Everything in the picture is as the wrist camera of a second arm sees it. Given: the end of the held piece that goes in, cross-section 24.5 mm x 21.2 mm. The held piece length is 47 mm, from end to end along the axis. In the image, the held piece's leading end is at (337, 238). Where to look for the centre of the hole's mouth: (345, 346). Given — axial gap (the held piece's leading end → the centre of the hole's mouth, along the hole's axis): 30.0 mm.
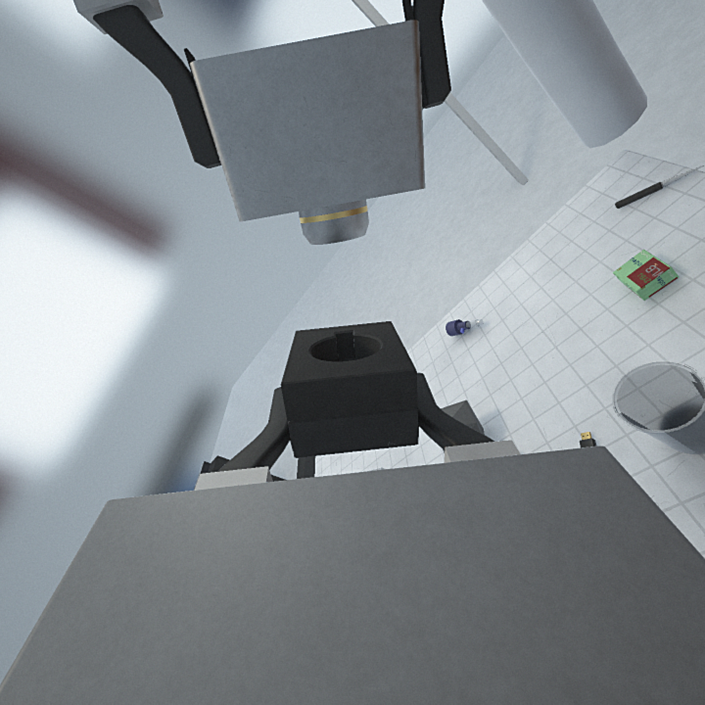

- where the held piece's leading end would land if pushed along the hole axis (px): (346, 327)
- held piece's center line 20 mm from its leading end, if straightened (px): (330, 168)
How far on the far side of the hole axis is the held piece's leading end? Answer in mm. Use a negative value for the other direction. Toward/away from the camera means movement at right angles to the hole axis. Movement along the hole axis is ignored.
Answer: 17.4
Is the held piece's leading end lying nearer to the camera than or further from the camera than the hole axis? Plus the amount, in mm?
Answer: 17.4 mm further
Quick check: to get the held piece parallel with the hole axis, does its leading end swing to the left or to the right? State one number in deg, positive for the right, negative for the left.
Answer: -4
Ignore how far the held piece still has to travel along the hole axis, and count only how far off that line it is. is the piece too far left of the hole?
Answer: no
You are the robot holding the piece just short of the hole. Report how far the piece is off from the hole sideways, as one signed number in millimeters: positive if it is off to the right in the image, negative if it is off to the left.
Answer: +1.0 mm
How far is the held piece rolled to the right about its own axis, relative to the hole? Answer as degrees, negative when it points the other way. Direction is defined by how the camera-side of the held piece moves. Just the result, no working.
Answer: 0
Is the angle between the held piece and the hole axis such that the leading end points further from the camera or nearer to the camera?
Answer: further
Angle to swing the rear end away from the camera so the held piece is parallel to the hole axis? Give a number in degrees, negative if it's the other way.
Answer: 2
